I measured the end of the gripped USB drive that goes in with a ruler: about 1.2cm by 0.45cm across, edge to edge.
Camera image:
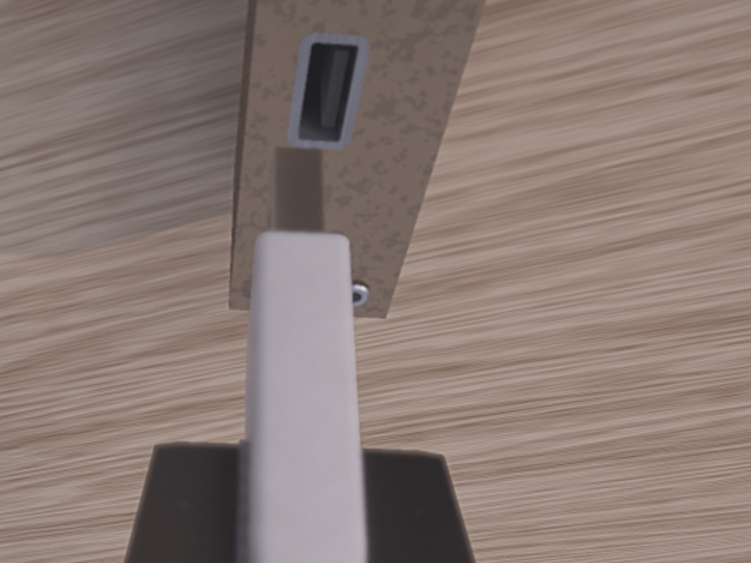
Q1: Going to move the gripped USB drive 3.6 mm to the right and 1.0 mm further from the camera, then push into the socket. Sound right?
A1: Yes. It's already straight, so go ahead.

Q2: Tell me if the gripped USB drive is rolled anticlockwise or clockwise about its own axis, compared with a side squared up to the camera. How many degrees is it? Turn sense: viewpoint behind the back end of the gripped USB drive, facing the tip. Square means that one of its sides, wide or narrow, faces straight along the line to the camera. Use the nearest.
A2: 6° clockwise
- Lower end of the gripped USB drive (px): (291, 194)
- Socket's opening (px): (326, 94)
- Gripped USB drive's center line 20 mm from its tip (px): (294, 371)
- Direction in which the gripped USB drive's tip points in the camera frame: [0.03, -0.85, 0.52]
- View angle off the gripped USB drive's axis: 46°
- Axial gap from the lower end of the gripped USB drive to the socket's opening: 15.1 mm
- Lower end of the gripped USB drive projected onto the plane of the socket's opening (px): (291, 88)
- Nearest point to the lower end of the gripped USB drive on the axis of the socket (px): (330, 199)
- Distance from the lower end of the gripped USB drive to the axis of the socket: 3.7 mm
